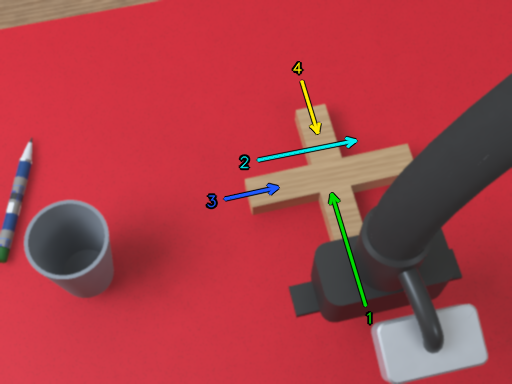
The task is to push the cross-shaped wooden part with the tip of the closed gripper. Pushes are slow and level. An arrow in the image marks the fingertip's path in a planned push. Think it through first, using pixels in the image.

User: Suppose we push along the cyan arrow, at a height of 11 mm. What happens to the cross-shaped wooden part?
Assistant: Center of mass: (330, 179)
Path: (258, 160) to (355, 140)
Looking along the push, its line passes 32 mm left of the center of mass.
Pushing on the left turns it clockwise.
Answer: It slides, and turns clockwise by about 35° (seen from above).
